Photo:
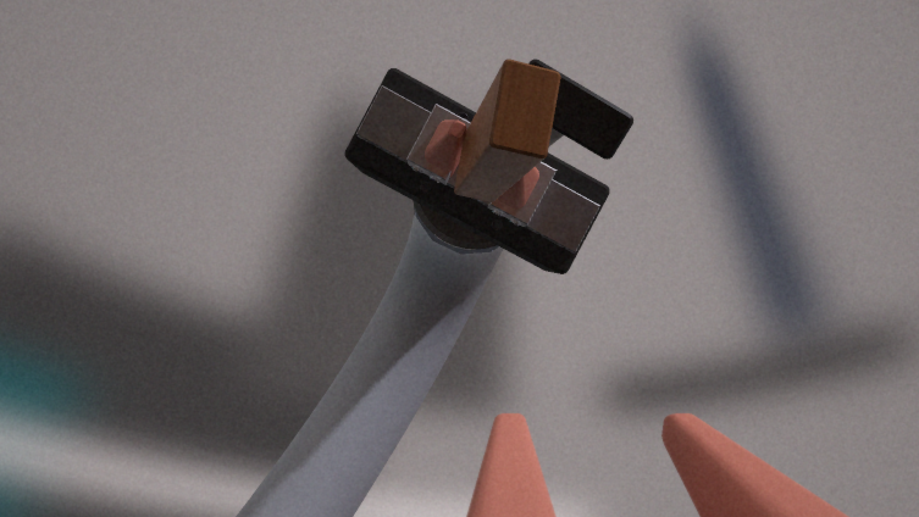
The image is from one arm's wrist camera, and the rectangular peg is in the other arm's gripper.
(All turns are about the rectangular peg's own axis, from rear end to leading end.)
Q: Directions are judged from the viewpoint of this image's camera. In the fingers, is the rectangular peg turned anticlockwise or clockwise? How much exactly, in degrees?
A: Anticlockwise, 17°
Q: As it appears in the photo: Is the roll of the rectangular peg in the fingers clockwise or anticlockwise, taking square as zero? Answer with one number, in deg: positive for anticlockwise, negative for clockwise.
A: 17
